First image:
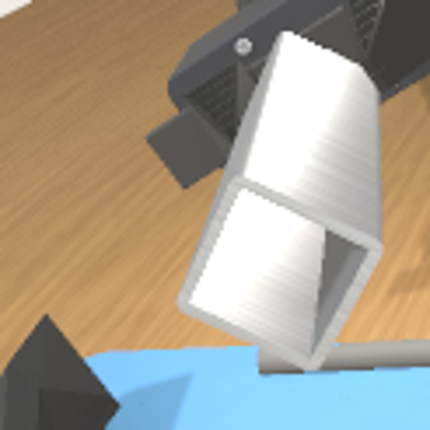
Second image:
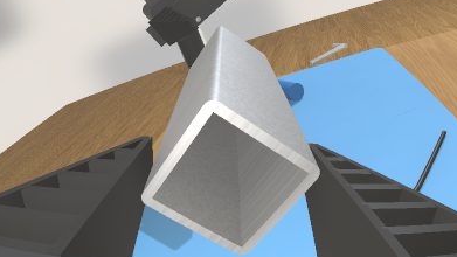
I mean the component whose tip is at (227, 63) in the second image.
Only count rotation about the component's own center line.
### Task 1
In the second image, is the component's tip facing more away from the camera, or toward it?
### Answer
Away
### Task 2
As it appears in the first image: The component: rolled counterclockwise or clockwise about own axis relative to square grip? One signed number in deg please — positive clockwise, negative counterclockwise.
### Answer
-31.7
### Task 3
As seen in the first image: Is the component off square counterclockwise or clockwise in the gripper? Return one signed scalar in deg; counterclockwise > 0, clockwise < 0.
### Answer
+31.7
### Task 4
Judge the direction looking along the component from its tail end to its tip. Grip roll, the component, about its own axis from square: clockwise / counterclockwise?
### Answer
Clockwise
